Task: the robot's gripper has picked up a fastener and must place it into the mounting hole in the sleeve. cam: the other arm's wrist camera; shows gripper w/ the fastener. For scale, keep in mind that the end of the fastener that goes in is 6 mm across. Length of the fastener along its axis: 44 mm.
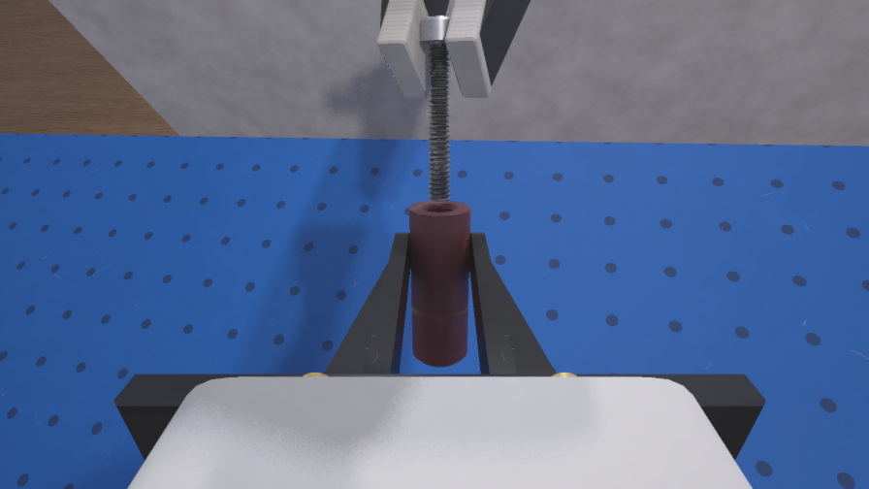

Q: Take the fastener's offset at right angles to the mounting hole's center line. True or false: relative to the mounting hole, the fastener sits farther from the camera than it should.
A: True

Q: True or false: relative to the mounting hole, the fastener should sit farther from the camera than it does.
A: False
